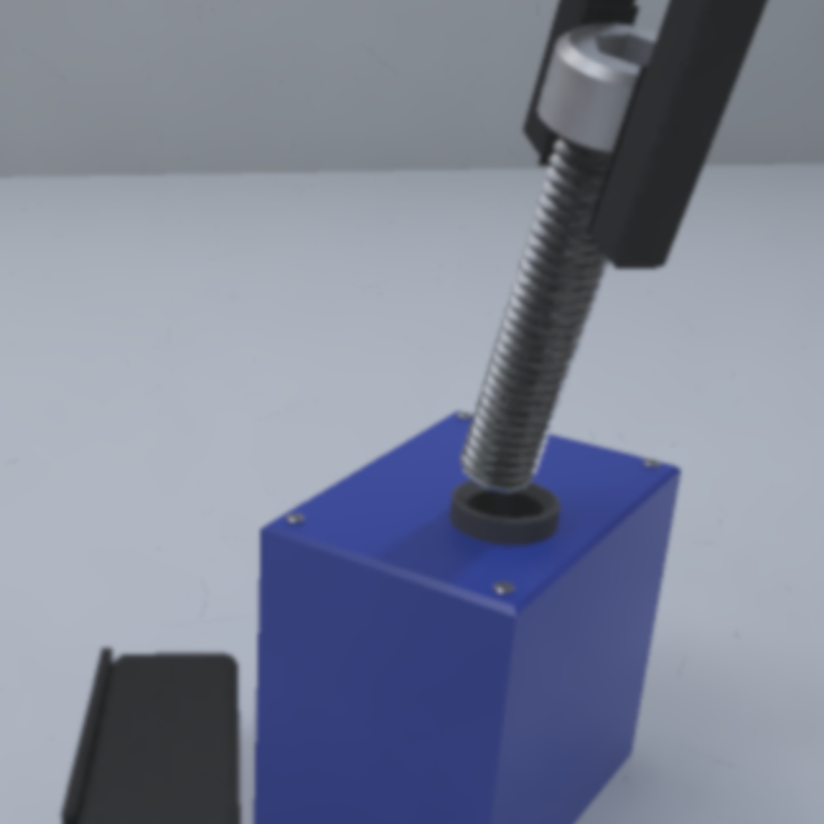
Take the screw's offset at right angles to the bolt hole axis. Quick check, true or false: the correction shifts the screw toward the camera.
False

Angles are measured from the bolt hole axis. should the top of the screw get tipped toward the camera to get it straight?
no

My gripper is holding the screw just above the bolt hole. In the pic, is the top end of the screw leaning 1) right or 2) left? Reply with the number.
1

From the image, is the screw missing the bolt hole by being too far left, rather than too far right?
Yes

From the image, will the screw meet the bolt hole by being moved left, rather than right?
No

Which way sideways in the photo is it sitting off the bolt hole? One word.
left
